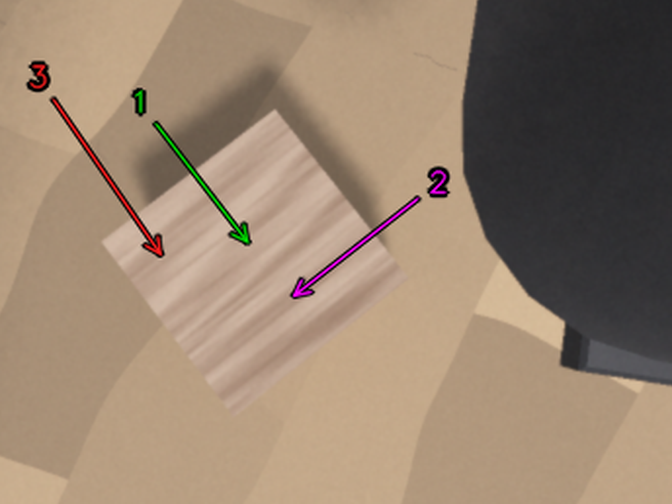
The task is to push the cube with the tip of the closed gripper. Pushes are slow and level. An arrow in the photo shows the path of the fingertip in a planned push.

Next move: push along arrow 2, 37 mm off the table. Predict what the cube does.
It slides, and turns clockwise by about 45° (seen from above).
